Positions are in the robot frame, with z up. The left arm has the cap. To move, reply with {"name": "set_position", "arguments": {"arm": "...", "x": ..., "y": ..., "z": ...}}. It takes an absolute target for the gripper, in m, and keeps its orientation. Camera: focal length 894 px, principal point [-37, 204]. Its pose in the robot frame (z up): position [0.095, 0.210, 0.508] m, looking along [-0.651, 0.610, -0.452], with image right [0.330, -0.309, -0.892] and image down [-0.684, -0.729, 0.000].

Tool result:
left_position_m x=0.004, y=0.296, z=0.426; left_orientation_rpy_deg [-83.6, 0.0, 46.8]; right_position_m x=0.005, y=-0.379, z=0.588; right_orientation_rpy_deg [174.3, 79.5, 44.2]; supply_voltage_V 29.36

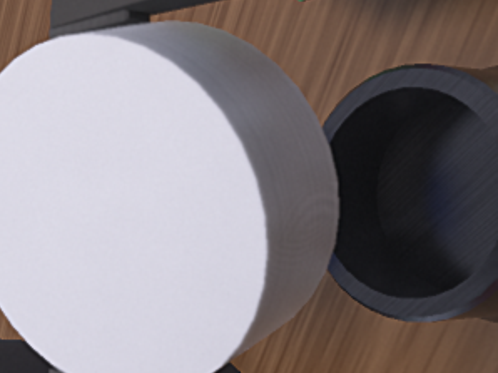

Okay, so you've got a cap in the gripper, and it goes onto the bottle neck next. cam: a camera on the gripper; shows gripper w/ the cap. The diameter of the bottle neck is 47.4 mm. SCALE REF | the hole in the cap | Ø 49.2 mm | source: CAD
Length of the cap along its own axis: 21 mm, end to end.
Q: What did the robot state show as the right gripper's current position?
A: x=0.005, y=-0.379, z=0.588

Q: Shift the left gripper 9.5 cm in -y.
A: {"name": "set_position", "arguments": {"arm": "left", "x": 0.004, "y": 0.201, "z": 0.426}}

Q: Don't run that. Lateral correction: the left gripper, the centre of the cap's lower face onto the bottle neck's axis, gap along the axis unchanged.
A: {"name": "set_position", "arguments": {"arm": "left", "x": 0.004, "y": 0.295, "z": 0.426}}
